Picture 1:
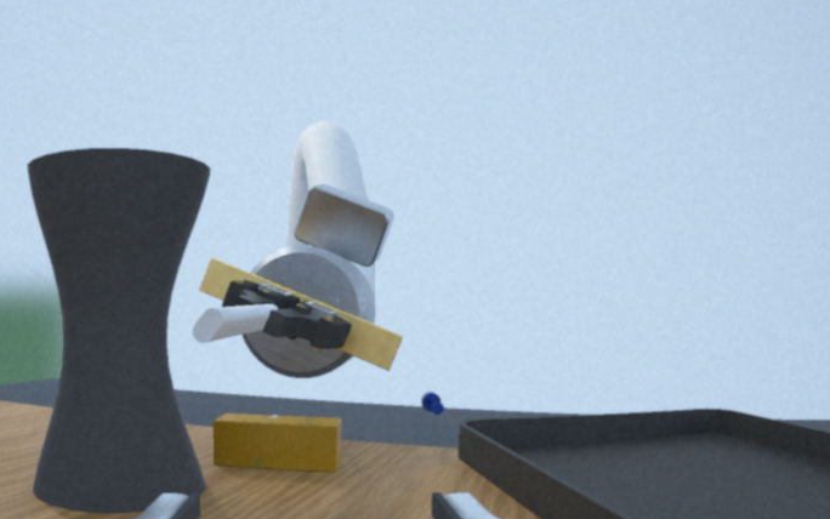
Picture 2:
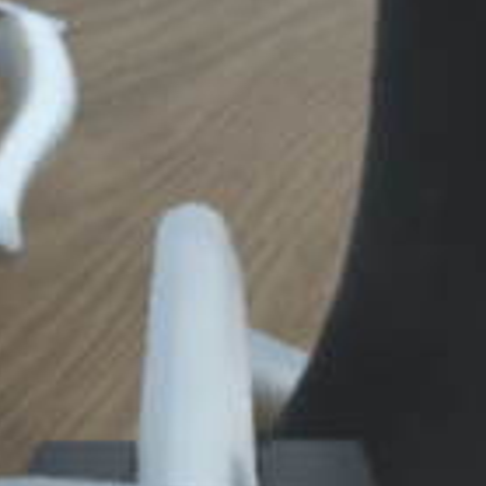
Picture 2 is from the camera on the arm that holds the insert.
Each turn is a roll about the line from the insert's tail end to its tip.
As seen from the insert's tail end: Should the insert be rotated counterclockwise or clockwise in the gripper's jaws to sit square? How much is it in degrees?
Clockwise, 17.5°
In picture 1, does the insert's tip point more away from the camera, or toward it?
Toward
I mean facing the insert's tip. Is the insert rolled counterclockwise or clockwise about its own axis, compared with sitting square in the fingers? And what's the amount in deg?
Clockwise, 17.5°
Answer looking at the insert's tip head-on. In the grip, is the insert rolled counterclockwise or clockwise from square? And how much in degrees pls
Clockwise, 17.5°
